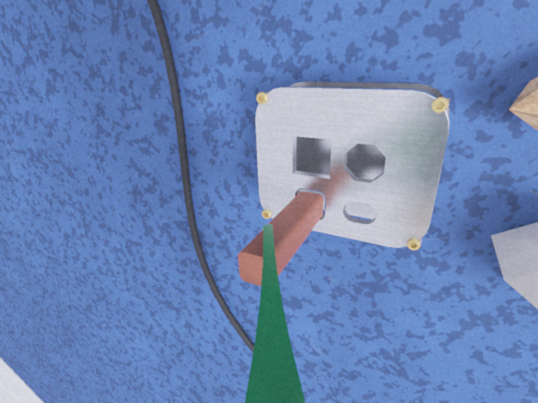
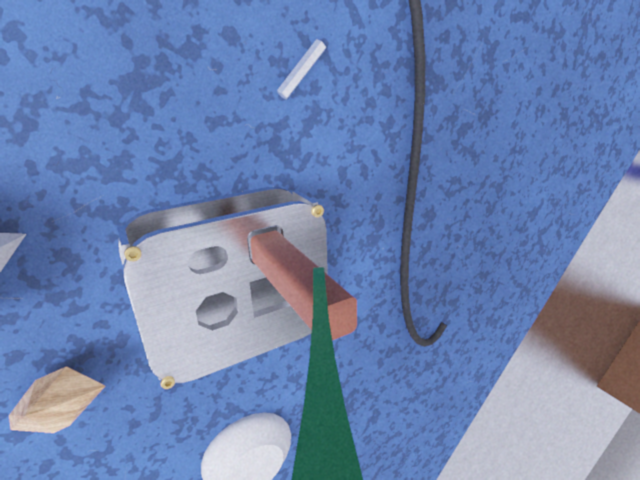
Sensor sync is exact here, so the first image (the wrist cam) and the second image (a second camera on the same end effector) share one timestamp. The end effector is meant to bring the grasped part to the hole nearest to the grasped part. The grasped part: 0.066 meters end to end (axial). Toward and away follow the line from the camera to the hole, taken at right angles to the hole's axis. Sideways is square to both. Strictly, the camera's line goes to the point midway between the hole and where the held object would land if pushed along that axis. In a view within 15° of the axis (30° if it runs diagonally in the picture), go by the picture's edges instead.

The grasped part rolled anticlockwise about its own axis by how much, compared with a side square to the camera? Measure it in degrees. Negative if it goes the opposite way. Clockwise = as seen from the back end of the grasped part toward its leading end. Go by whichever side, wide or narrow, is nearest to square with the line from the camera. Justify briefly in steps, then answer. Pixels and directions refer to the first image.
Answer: Across its leading end, its midline runs from (298, 202) to (323, 206)
Square to the camera, that would run from (300, 196) to (320, 213)
So it's rolled about 34° anticlockwise
=> 34
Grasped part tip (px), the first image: (310, 204)
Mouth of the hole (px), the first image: (310, 204)
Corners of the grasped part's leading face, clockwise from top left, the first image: (298, 190), (323, 194), (322, 218), (298, 213)
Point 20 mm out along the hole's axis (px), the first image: (296, 219)
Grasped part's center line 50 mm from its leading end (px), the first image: (271, 249)
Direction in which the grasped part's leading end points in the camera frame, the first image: [0.45, -0.40, 0.80]
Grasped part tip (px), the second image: (266, 247)
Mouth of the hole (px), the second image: (266, 245)
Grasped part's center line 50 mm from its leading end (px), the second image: (316, 297)
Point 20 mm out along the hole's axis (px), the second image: (283, 262)
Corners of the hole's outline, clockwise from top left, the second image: (248, 233), (281, 225), (283, 256), (252, 264)
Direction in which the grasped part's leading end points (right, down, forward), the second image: [-0.49, -0.36, 0.80]
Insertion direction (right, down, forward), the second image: [-0.49, -0.36, 0.79]
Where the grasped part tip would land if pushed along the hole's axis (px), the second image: (265, 246)
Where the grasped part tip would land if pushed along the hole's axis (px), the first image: (311, 203)
